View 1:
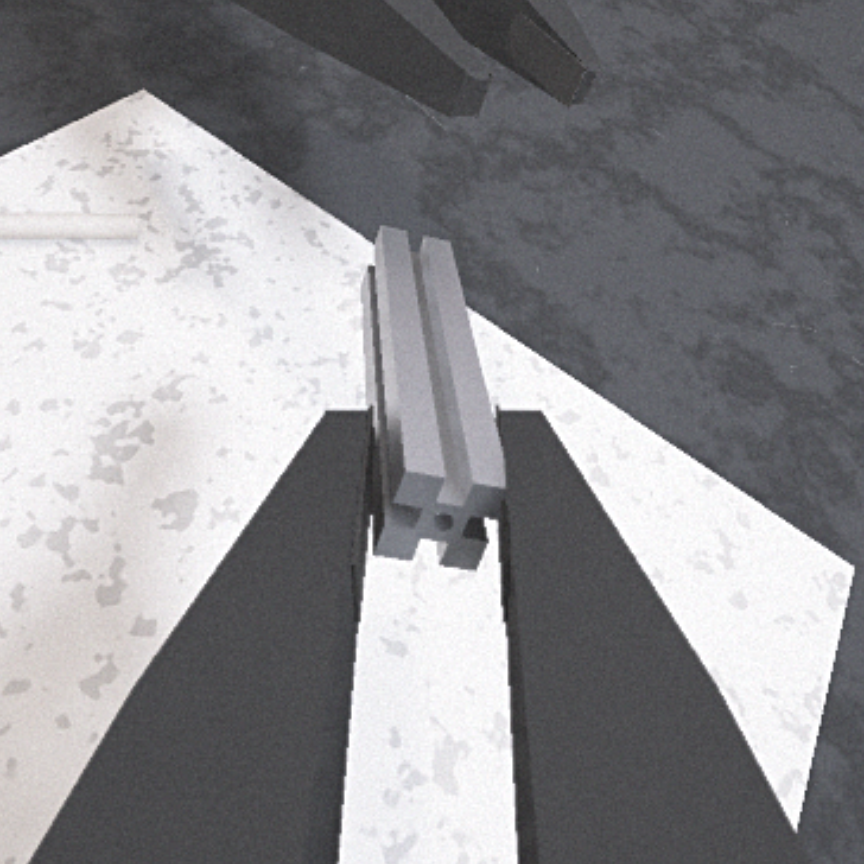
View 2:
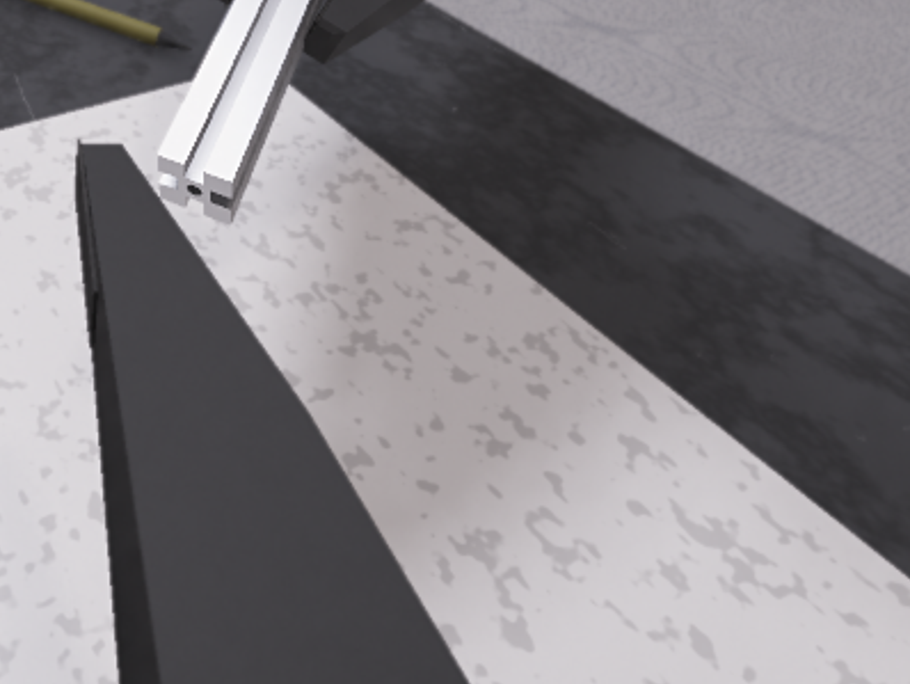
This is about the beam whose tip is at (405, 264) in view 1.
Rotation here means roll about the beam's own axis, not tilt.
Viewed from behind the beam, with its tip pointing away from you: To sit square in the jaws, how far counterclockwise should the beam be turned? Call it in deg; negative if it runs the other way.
18

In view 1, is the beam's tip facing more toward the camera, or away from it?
Away
